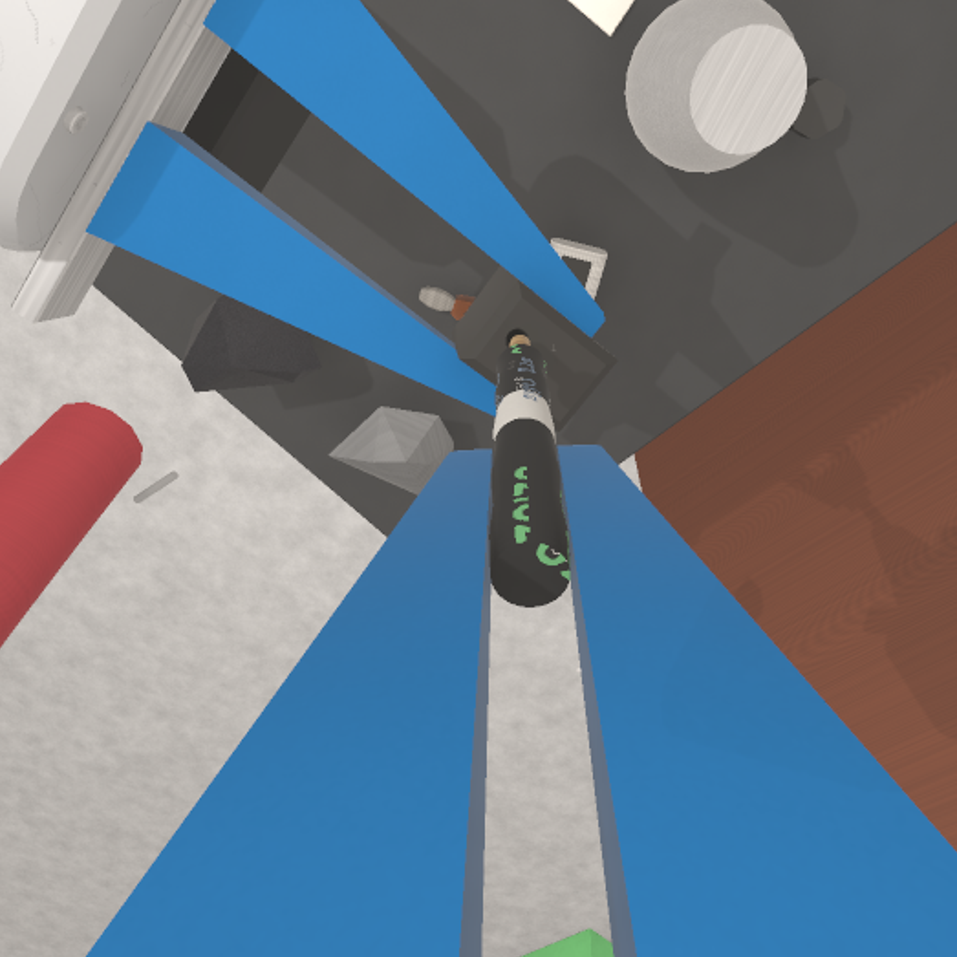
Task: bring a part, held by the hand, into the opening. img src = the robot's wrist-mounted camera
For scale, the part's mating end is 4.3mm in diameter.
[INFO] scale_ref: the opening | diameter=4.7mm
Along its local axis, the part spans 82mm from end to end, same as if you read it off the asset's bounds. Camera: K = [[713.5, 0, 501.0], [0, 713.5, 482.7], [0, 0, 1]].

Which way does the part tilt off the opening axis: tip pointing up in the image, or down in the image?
Up

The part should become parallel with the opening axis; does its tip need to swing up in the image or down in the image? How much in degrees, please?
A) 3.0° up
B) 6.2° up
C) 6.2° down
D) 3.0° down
C

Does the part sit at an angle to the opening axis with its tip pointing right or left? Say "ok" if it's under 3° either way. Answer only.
Right

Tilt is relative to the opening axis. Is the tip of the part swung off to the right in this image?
Yes.

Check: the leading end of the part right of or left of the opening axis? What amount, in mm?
Left, 0.1 mm
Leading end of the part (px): [520, 344]
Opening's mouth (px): [517, 340]
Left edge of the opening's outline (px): [506, 340]
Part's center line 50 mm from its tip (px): [524, 448]
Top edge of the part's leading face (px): [520, 334]
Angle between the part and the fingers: 0.0°
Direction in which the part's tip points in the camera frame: [0.01, -0.49, 0.87]
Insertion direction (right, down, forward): [-0.12, -0.39, 0.91]
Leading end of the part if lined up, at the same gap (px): [520, 345]
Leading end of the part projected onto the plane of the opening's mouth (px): [516, 339]
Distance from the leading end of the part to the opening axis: 0.2 mm
